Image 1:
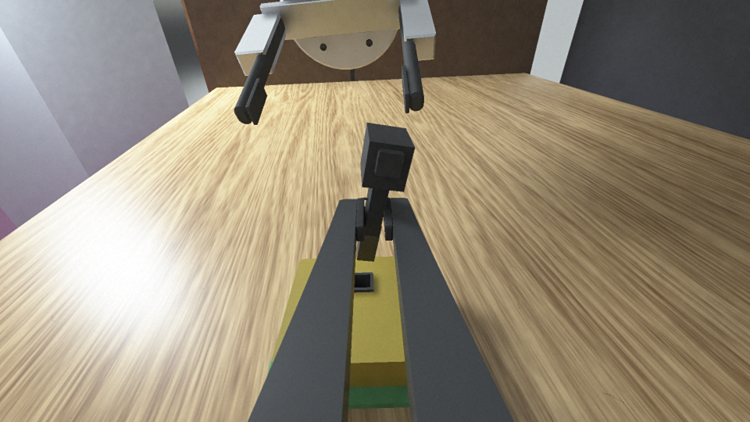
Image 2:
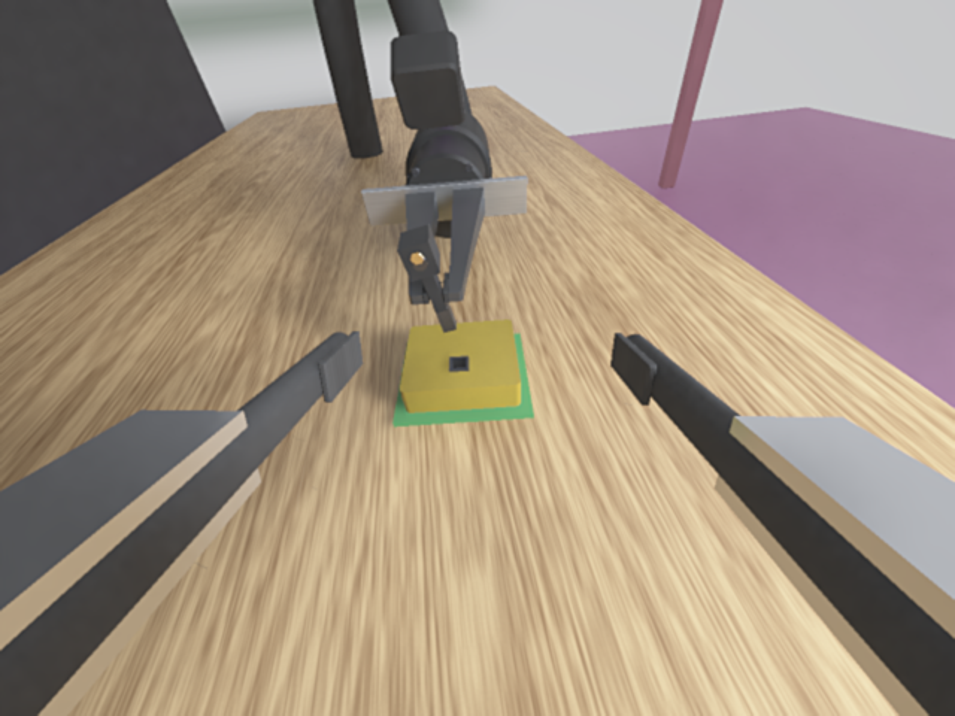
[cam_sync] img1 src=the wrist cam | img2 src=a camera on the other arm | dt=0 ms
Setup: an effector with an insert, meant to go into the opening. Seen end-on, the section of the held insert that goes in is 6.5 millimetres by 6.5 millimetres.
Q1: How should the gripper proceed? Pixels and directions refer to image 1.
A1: Swing the insert's top 10.8 degrees left, pivoting on its bottom. Turn it 2.9 degrees clockwise, as seen from its top. Move the insert 0.19 cm left and 0.51 cm to the far side. Then guide it straight in.
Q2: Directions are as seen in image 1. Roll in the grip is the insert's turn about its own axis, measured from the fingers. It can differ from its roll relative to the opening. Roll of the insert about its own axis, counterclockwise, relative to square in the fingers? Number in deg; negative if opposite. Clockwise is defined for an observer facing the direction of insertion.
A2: 3.0
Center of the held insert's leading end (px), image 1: (365, 255)
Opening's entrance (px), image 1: (361, 280)
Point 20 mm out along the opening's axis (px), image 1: (359, 244)
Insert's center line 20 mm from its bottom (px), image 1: (373, 211)
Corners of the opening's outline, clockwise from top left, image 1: (353, 274), (370, 274), (370, 287), (352, 287)
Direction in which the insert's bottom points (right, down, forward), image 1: [-0.17, 0.83, 0.53]
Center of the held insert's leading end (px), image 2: (450, 327)
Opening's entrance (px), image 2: (458, 362)
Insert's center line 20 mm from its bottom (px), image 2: (436, 293)
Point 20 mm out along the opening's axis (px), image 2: (454, 331)
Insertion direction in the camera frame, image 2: [0.07, 0.74, 0.67]
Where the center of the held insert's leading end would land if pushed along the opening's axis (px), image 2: (454, 356)
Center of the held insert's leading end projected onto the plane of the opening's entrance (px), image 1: (366, 289)
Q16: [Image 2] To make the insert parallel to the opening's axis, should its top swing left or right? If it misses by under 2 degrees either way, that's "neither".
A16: Right
